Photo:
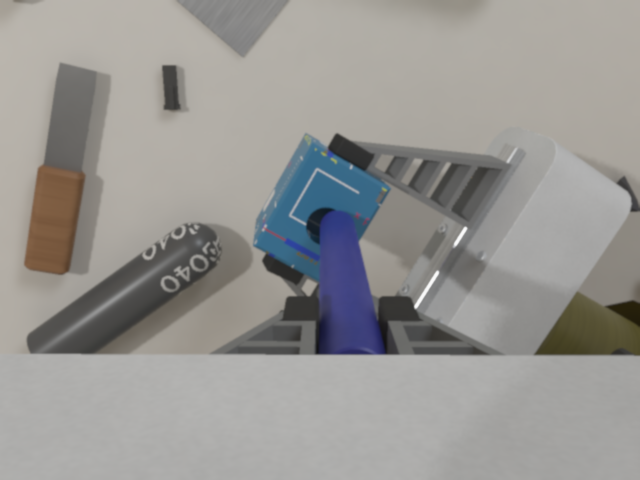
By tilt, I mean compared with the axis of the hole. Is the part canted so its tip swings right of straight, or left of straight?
Right

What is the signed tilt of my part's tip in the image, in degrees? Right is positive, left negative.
4°

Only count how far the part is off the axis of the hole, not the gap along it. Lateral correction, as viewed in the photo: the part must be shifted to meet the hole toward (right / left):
Left

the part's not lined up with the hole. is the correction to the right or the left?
to the left

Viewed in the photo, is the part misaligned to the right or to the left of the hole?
Right
